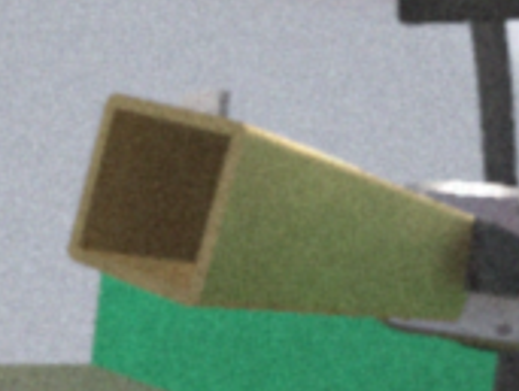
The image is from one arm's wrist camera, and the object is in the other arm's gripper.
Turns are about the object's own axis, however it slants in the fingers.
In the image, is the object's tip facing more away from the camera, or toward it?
toward

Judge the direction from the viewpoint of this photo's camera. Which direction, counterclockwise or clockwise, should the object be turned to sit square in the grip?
counterclockwise
